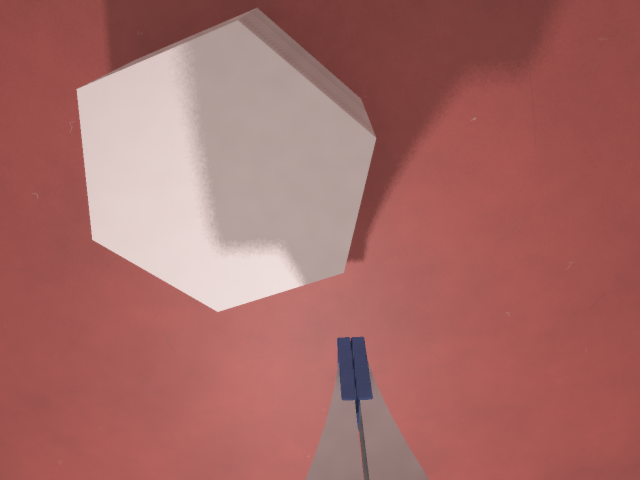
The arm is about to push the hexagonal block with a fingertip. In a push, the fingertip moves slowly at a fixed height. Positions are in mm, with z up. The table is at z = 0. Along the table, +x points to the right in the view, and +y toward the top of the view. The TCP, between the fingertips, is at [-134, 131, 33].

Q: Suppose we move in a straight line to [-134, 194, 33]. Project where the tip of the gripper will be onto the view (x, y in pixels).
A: [356, 202]

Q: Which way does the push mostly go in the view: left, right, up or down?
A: up

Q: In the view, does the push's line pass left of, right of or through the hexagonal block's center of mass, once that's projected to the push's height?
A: Right of it

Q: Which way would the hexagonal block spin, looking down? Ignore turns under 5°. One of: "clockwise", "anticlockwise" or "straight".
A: anticlockwise
